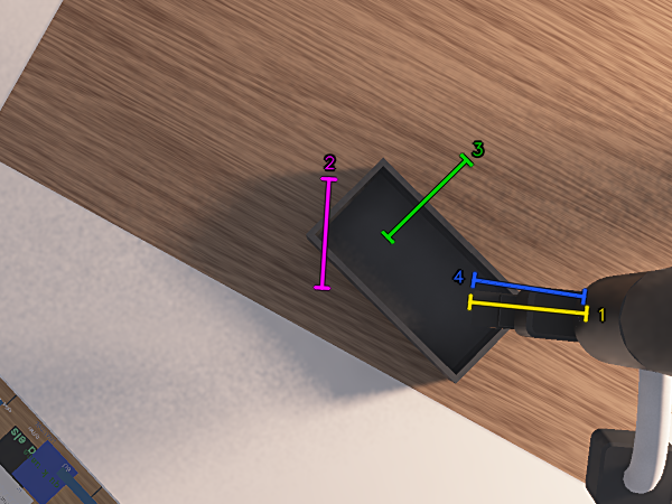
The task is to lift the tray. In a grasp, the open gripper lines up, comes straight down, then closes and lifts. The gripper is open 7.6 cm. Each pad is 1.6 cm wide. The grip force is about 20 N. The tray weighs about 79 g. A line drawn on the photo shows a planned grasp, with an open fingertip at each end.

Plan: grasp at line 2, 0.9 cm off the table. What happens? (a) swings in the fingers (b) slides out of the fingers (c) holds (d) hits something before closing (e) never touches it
b
